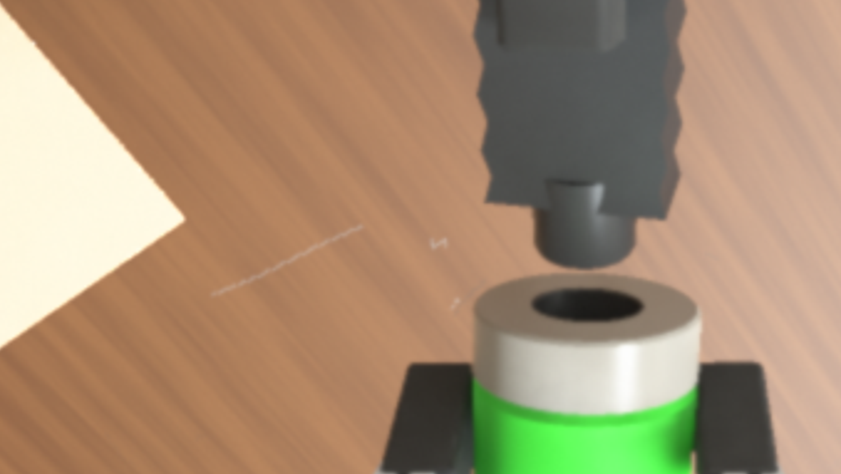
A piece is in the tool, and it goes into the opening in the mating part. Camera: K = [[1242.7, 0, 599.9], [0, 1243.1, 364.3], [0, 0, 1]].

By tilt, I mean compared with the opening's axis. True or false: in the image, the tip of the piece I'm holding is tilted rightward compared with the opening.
True

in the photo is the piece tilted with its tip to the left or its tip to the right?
right

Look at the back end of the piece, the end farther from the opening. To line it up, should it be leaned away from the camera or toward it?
Away

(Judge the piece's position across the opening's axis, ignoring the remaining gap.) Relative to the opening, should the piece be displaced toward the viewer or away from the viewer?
Away from the viewer

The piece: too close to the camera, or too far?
Too close
